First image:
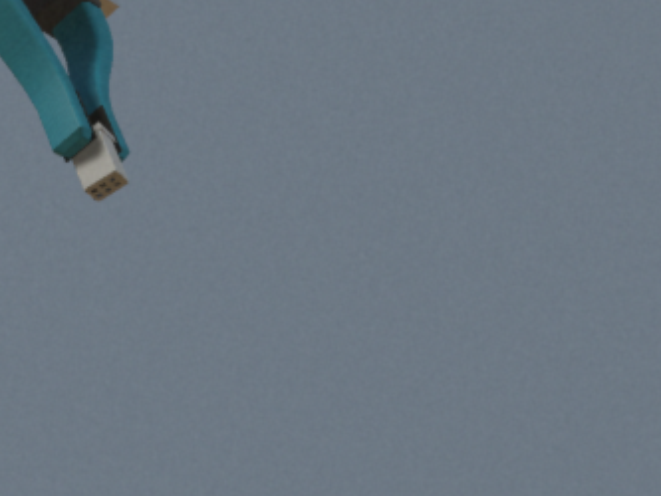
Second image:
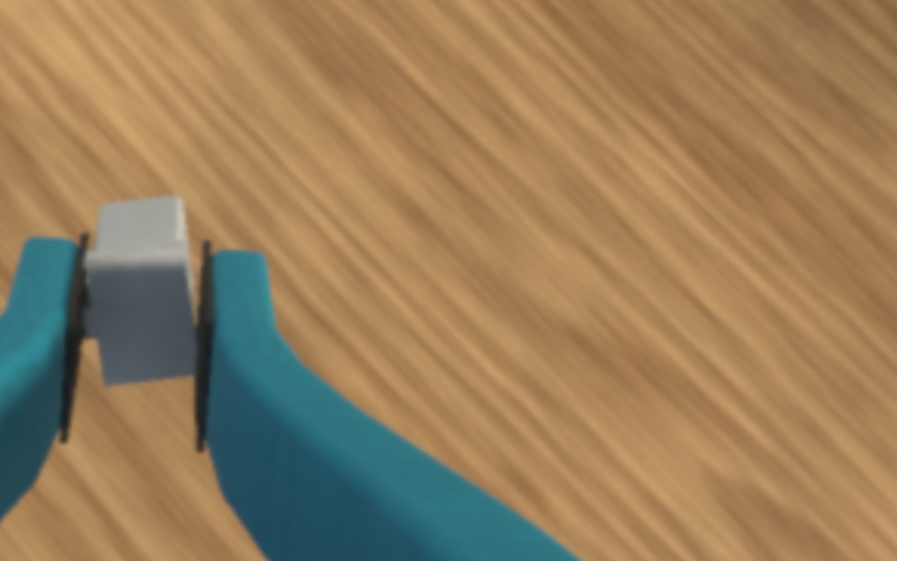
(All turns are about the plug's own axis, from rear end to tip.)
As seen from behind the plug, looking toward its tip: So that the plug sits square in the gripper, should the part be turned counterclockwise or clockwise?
Clockwise

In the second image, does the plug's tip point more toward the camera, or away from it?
Away

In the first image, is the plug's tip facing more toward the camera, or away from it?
Toward

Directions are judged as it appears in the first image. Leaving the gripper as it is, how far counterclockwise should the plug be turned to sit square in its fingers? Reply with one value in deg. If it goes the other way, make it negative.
12
